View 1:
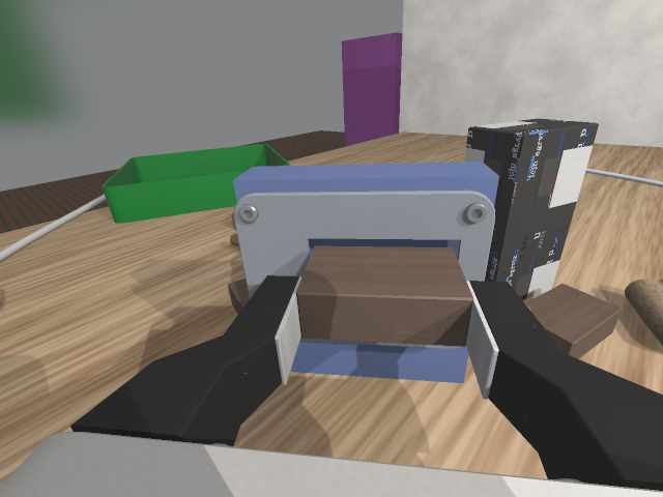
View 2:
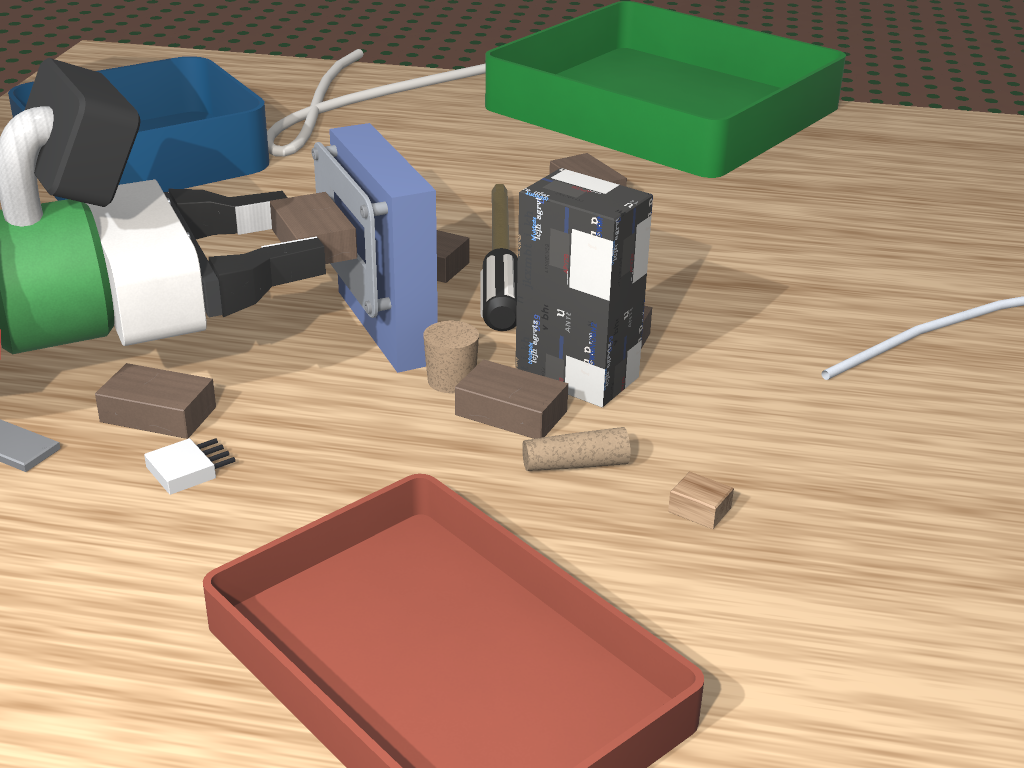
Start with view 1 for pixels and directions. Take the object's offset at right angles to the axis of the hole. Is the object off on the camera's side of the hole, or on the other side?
the camera's side
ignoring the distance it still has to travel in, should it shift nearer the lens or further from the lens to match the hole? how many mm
further from the lens, 1.7 mm
